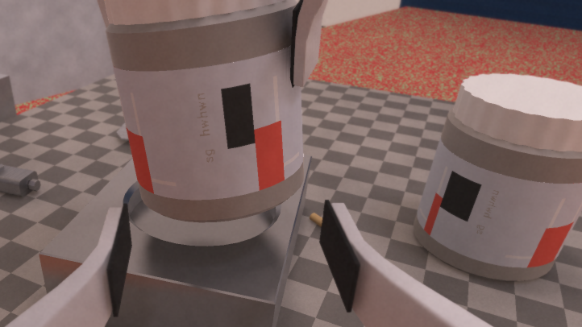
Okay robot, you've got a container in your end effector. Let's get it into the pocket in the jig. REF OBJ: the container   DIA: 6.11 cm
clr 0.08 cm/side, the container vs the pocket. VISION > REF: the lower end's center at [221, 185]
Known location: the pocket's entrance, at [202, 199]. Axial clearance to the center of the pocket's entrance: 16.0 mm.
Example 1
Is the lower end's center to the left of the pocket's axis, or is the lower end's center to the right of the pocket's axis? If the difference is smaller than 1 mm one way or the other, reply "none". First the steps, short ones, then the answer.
Lower end at [221, 185], pocket at [202, 199]
Gap along the axis ≈ 16.0 mm
Pushed straight in, it lands at [219, 220]
Its miss has a component of 18.6 px to the right
Scale that way ≈ 2.44 px/mm
Offset = 18.6 / 2.44 = 7.6 mm
=> Right

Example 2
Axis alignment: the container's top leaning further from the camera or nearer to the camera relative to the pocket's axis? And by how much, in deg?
Further, 4°

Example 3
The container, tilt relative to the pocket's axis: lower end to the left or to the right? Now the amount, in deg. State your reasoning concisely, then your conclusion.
Lower end at [221, 185]
50 mm back along its center line: [204, 48]
If it were straight, that would be at [228, 49]
The difference has a component of 24.1 px to the left
At about 3.07 px/mm, that's 24.1 / 3.07 = 7.9 mm
Its top leans asin(7.9 / 50) = 9° that way, so its lower end points to the right
=> Right, 9°

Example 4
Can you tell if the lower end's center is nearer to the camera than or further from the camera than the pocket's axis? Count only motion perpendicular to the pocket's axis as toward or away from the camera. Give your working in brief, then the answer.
Lower end at [221, 185], pocket at [202, 199]
Gap along the axis ≈ 16.0 mm
Pushed straight in, it lands at [219, 220]
Its miss has a component of 20.2 px nearer to the camera
Scale that way ≈ 1.28 px/mm
Offset = 20.2 / 1.28 = 15.8 mm
=> Nearer
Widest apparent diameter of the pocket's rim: 149 px
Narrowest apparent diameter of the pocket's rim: 76 px
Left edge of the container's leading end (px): [147, 193]
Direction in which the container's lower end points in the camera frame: [0.13, 0.87, 0.47]
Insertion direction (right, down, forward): [-0.02, 0.84, 0.54]
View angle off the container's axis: 66°
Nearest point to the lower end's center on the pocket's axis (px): [203, 166]
